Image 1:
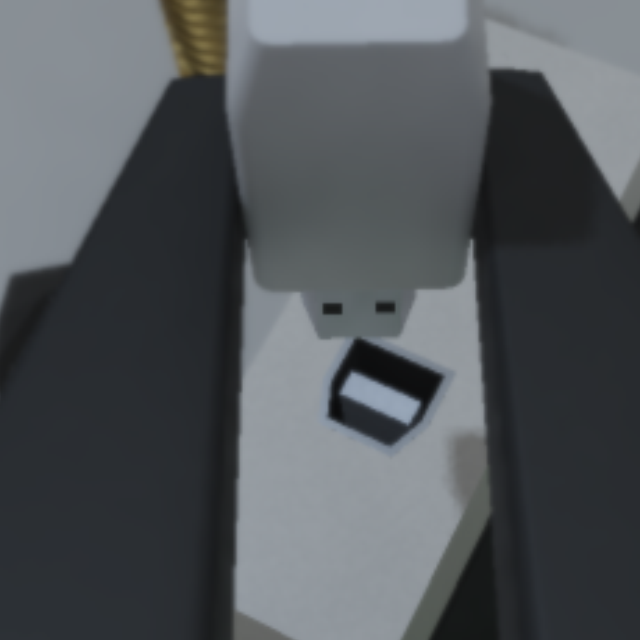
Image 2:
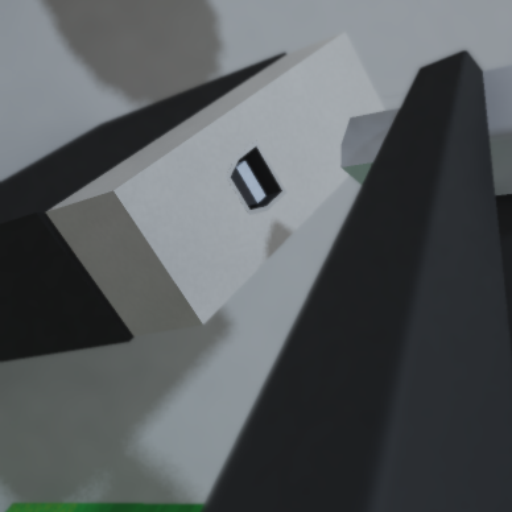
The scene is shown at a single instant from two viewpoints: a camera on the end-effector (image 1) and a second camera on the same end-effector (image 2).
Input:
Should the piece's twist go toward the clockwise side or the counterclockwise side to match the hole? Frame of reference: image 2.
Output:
clockwise

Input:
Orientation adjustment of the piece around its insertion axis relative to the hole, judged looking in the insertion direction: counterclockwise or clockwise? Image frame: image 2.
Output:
clockwise

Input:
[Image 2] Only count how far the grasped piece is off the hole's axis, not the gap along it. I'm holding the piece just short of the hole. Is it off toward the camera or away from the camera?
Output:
It's off toward the camera.

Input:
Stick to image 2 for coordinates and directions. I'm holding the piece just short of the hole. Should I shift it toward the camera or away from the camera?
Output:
I should shift it away from the camera.

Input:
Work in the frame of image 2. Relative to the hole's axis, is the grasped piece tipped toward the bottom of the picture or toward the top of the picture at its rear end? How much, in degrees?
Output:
Down, 5°

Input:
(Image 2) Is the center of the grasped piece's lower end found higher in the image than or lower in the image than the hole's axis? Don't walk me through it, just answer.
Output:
Lower

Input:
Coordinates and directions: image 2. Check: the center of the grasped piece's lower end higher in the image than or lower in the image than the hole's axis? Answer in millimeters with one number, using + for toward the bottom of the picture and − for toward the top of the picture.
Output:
0.6
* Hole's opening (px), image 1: (379, 393)
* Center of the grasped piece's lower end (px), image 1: (358, 291)
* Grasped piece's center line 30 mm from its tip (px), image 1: (357, 69)
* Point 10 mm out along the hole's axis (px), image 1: (374, 341)
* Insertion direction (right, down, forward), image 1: [0.06, 0.51, 0.86]
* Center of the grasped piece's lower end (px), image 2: (358, 156)
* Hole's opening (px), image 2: (255, 180)
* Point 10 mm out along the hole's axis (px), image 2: (303, 167)
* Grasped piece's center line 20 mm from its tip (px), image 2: (485, 135)
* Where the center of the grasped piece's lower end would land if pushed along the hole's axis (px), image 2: (249, 186)
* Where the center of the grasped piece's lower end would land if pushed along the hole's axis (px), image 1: (371, 410)
